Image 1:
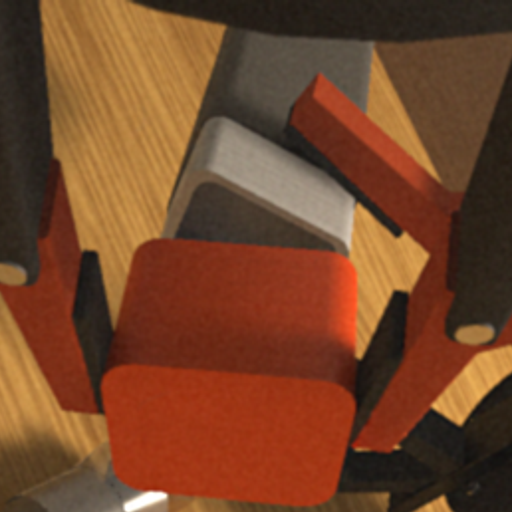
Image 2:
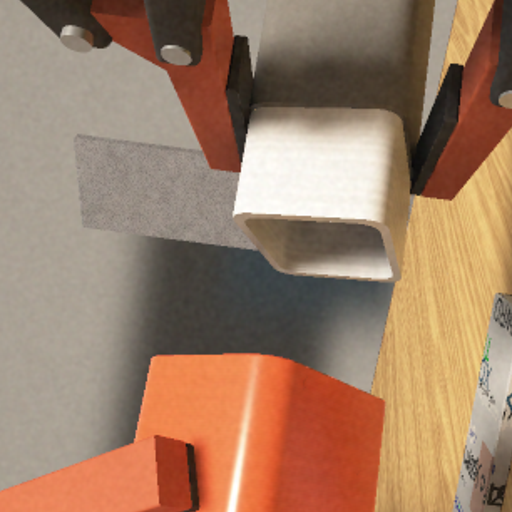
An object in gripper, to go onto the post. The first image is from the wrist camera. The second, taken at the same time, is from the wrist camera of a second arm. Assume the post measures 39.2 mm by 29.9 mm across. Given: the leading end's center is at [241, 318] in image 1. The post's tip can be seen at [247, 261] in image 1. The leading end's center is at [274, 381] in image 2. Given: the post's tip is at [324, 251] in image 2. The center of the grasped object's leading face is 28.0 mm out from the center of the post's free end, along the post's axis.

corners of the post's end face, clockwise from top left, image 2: [226, 211], [387, 220], [402, 283], [278, 273]
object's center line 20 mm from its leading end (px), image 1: [232, 390]
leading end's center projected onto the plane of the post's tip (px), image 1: [258, 236]
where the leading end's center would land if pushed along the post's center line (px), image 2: [294, 250]

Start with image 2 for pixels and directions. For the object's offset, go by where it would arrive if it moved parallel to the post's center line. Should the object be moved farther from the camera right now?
No

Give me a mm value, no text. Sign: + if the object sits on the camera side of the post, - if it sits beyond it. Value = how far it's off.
-2
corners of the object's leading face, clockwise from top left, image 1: [128, 234], [363, 253], [335, 388], [140, 371]

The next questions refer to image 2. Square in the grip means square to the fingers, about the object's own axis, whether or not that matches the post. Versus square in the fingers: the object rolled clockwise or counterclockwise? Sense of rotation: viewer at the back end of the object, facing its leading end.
counterclockwise

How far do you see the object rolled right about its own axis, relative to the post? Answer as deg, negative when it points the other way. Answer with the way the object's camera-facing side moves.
-22

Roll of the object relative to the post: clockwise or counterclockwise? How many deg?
counterclockwise, 22 degrees
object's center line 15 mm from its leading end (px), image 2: [262, 456]
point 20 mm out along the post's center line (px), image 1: [235, 317]

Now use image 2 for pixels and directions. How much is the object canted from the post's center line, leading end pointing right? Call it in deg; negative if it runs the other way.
0

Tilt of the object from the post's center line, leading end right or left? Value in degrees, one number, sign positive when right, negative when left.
0
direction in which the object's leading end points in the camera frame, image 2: [0.13, -0.95, 0.28]

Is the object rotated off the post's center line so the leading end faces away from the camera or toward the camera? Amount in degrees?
away, 4 degrees

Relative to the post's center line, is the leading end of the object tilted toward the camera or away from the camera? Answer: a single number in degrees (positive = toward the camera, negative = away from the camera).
-4
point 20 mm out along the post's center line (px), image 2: [311, 345]

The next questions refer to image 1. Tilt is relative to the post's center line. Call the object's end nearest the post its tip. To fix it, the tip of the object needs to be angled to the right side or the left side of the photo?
It needs to be angled to the right side.

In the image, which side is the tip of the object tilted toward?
Left

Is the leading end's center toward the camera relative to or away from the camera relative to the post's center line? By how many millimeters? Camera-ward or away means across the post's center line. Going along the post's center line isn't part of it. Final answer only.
toward, 7 mm

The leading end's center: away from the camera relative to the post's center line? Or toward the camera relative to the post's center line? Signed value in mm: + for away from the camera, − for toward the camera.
-7
